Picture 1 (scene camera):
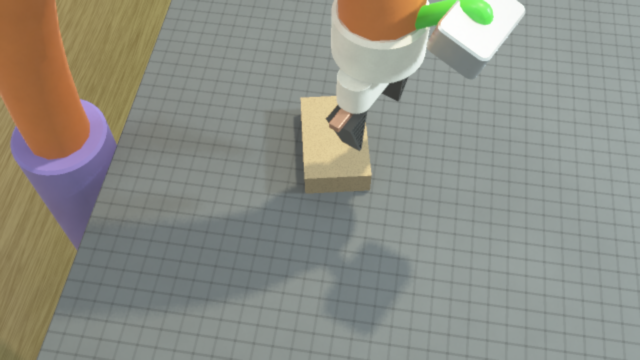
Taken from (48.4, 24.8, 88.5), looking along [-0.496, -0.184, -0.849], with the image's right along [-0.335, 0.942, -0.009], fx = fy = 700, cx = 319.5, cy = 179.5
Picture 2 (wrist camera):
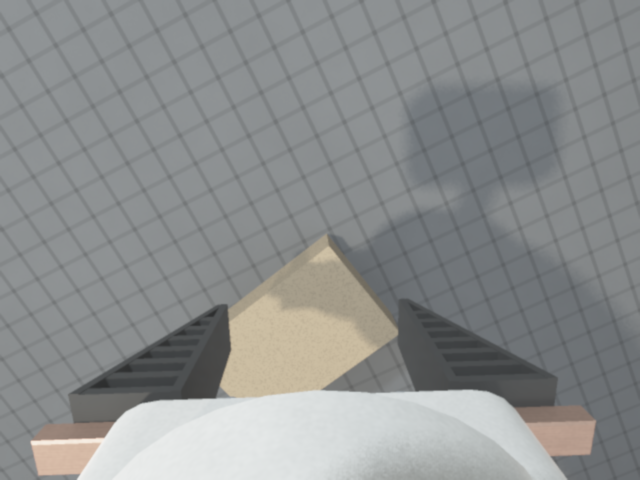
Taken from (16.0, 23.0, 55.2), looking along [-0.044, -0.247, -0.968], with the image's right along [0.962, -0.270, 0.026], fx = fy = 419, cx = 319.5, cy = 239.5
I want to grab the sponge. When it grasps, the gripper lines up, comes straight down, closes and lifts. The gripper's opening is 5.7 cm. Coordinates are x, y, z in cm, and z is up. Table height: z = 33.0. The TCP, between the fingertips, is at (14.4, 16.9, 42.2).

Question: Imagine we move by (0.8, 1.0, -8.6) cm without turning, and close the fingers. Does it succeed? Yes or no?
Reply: No
